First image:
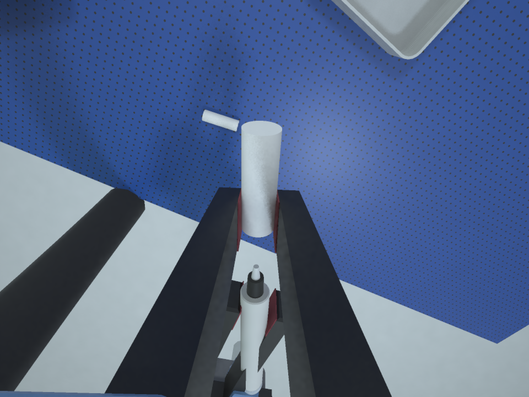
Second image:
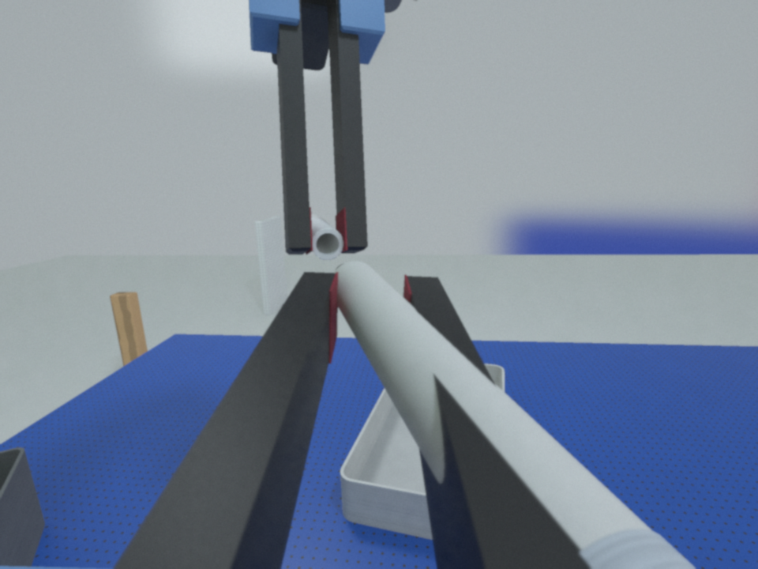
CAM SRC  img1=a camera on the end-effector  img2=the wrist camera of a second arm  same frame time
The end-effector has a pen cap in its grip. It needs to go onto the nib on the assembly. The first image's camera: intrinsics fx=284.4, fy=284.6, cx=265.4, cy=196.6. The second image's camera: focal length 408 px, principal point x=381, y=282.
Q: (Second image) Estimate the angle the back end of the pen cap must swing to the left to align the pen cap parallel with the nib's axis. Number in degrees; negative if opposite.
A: 0
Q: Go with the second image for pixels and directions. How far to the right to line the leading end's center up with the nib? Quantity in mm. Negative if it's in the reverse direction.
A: -0.1
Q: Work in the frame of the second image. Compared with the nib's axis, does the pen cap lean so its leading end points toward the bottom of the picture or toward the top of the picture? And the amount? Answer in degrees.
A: 0°
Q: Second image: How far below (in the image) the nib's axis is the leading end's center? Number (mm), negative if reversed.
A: -3.3
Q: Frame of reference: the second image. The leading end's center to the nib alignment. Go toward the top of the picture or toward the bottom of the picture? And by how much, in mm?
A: down, 3.3 mm
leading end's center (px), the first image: x=257, y=226
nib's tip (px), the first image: x=256, y=266
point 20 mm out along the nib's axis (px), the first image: x=257, y=235
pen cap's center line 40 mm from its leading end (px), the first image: x=261, y=136
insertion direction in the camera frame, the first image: [-0.05, 0.82, 0.57]
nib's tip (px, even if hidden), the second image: x=341, y=269
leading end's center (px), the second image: x=327, y=244
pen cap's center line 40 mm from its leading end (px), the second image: x=314, y=228
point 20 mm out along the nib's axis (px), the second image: x=331, y=256
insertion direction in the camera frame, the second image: [0.29, 0.29, -0.91]
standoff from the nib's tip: 28.0 mm
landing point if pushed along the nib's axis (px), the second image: x=341, y=260
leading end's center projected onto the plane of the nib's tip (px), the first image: x=255, y=271
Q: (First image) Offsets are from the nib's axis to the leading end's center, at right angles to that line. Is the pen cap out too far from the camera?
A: No
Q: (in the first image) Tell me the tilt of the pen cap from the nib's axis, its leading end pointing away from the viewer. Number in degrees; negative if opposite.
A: 0
